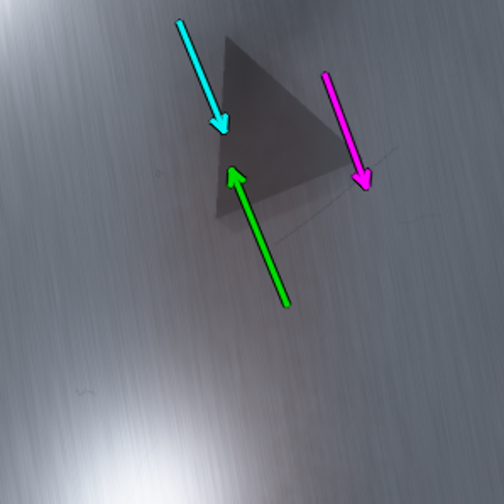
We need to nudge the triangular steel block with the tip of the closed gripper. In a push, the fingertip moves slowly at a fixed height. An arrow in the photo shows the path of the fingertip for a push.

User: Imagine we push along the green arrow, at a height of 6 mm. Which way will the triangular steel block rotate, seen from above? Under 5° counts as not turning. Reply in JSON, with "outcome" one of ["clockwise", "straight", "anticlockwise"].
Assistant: {"outcome": "clockwise"}
